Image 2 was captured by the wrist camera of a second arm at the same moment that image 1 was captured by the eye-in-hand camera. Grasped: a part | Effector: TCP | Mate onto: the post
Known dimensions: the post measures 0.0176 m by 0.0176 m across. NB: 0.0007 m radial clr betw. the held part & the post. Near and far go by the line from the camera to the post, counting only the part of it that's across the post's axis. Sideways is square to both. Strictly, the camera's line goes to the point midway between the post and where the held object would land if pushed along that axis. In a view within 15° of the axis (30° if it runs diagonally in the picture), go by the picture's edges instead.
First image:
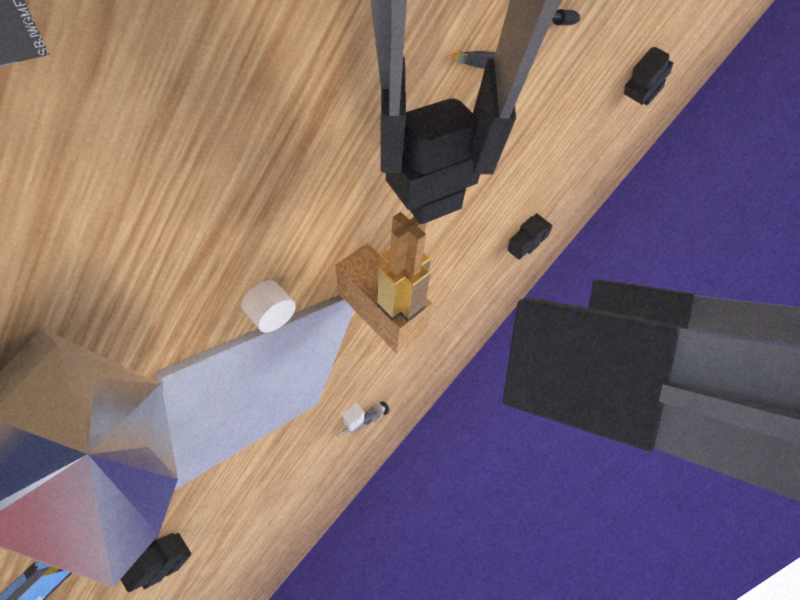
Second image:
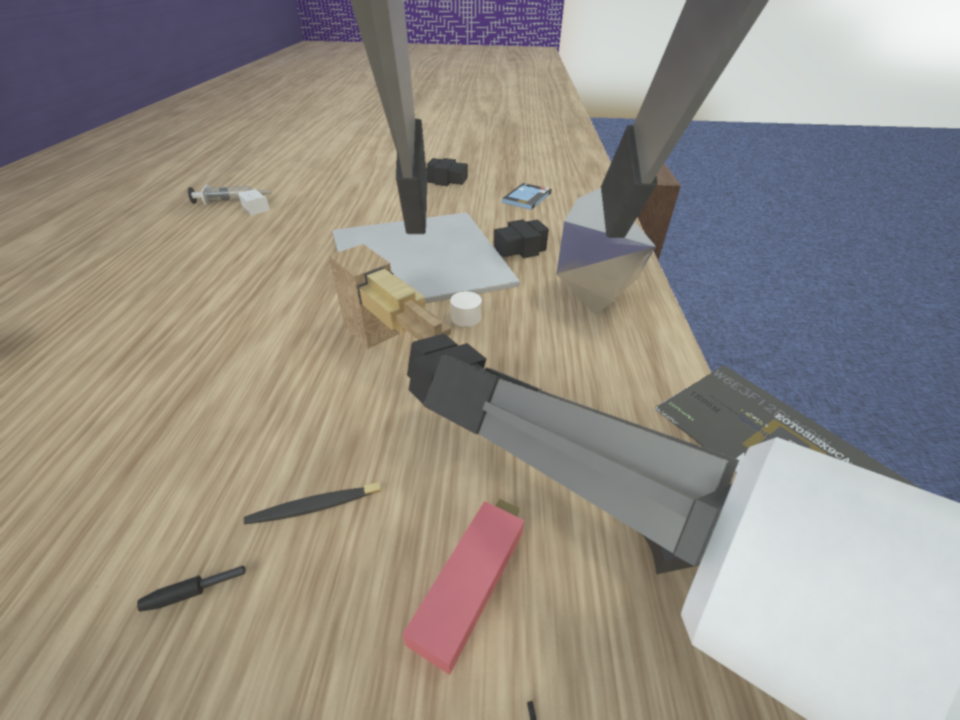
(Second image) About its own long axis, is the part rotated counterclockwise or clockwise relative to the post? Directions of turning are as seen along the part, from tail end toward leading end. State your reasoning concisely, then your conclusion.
Across its leading end, its midline runs from (408,359) to (442,349)
Matched to the post, that would run from (408,363) to (442,345)
So it's rolled about 13° clockwise
=> Clockwise
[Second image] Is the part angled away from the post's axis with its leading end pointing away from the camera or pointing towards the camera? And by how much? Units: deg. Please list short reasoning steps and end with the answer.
Leading end at (425,354)
10 mm back along its center line: (436,364)
If it were straight, that would be at (436,363)
The difference has a component of 0.2 px away from the camera
At about 1.15 px/mm, that's 0.2 / 1.15 = 0.2 mm
Its tail end leans asin(0.2 / 10) = 1° that way, so its leading end points towards the camera
=> Towards, 1°
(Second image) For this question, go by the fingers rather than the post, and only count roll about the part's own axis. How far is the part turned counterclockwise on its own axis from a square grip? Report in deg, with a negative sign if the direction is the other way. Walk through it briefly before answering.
Across its leading end, its midline runs from (408,359) to (442,349)
Square in the fingers, that would run from (411,350) to (439,358)
So it's rolled about 28° counterclockwise
=> 28
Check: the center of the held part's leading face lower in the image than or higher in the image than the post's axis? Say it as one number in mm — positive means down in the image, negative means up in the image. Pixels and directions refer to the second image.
11.9
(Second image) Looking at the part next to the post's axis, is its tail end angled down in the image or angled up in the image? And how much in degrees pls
Down, 1°
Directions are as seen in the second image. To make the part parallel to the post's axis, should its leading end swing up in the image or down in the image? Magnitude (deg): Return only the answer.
Down, 1°
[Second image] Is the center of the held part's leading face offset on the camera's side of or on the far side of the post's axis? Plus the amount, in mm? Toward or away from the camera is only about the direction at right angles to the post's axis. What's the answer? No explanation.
Camera's side, 6.4 mm
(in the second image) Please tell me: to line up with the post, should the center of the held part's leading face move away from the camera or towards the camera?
Away
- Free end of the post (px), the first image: (409,225)
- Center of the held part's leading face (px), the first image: (429,200)
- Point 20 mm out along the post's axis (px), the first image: (412,194)
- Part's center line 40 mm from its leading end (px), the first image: (439,127)
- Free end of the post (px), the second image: (438,337)
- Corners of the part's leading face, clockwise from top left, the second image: (411,341), (445,332), (439,366), (405,376)
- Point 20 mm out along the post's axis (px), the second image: (460,354)
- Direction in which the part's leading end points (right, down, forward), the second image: [-0.65, -0.53, 0.55]
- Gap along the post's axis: 6.2 mm
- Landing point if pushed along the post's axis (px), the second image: (419,348)
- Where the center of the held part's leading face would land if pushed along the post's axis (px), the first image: (427,209)
